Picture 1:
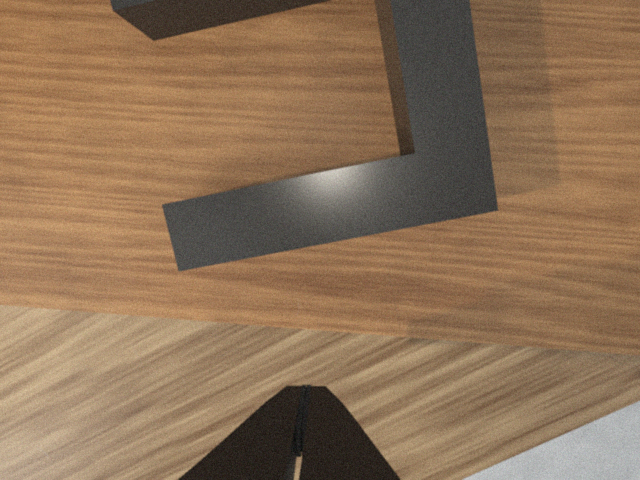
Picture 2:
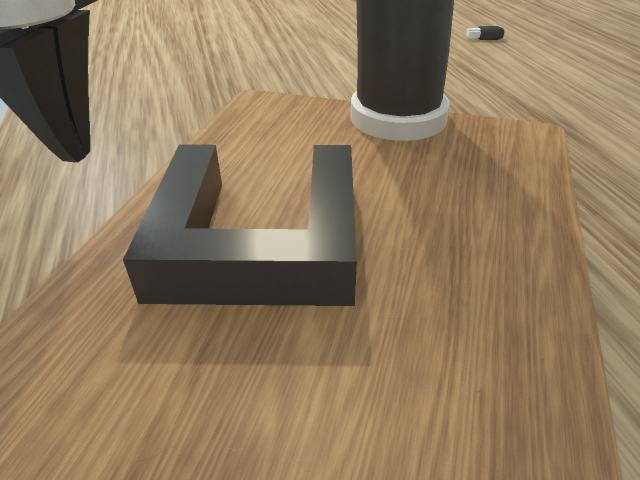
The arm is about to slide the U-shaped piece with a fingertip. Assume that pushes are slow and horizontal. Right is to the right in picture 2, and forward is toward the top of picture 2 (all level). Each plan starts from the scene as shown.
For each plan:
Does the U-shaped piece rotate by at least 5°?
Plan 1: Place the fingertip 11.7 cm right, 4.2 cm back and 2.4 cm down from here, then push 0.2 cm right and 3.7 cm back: No.
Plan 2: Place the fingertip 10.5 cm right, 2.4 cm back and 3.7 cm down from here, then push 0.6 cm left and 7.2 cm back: Yes.
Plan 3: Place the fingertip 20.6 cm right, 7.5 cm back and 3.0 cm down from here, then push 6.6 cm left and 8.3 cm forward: Yes.
